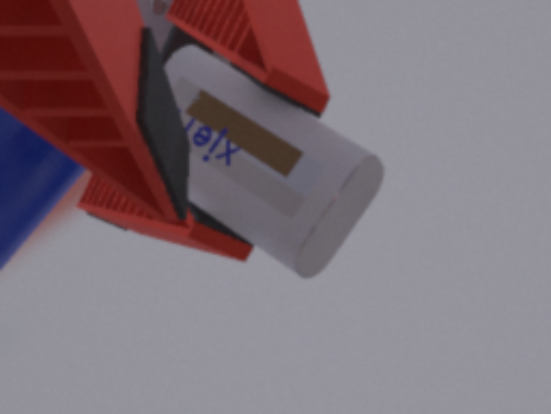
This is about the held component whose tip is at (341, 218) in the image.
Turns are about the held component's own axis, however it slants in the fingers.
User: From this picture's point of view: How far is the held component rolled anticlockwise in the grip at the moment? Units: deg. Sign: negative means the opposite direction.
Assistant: -13

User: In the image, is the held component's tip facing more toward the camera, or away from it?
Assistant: Toward
